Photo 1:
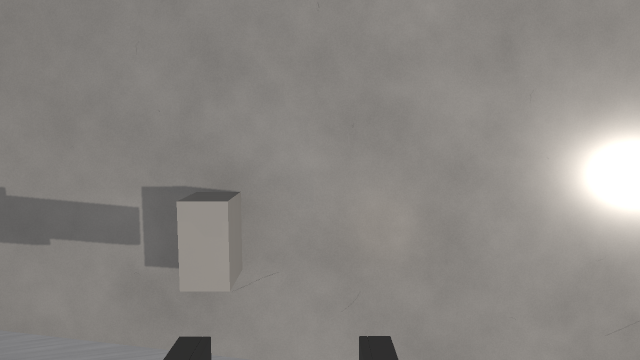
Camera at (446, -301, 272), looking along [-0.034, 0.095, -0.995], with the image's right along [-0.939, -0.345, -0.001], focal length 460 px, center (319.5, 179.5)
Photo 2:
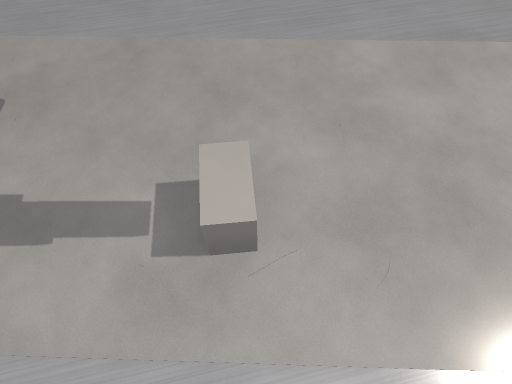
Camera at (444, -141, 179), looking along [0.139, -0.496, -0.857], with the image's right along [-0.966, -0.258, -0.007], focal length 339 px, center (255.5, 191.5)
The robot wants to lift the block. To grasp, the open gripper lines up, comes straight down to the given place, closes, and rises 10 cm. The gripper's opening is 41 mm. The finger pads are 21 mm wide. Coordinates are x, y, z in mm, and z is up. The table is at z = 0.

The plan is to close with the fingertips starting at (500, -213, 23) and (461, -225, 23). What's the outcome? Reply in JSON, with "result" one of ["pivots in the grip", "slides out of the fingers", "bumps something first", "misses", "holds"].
{"result": "holds"}
